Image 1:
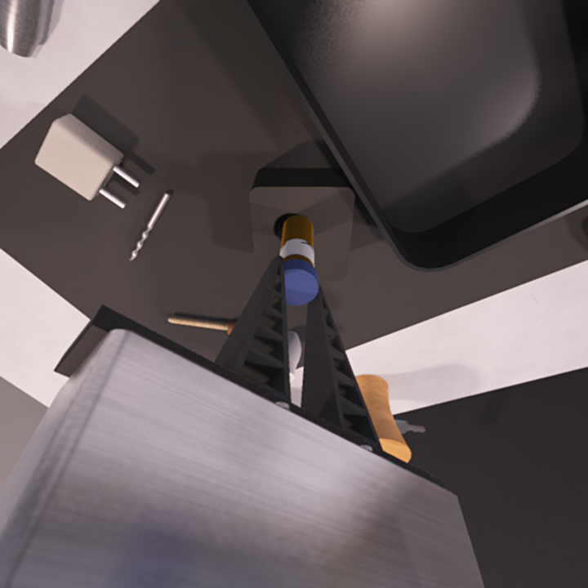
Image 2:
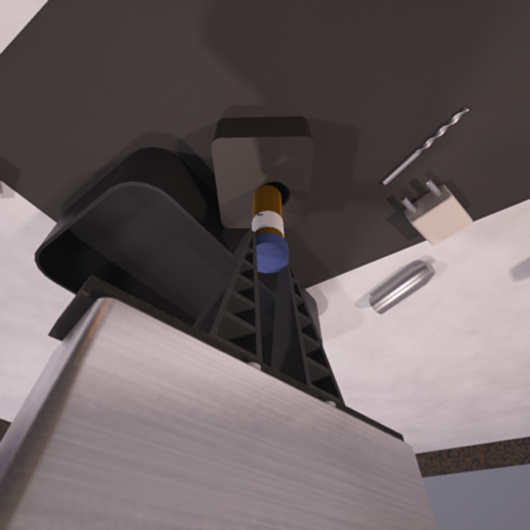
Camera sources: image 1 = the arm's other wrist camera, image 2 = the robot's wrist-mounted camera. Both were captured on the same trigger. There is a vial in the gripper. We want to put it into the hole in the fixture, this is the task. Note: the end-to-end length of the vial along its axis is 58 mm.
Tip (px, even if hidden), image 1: x=298, y=227
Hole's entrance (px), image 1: x=290, y=228
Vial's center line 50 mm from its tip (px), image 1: x=295, y=277
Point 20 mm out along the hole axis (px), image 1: x=289, y=246
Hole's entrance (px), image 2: x=274, y=195
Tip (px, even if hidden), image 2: x=267, y=196
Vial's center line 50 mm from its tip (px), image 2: x=268, y=248
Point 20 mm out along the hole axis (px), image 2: x=274, y=213
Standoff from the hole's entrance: 0.1 mm
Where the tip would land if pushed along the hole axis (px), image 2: x=267, y=196
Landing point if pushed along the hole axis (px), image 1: x=298, y=227
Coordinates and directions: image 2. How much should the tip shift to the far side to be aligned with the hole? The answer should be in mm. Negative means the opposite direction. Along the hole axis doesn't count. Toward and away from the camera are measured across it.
-0.6
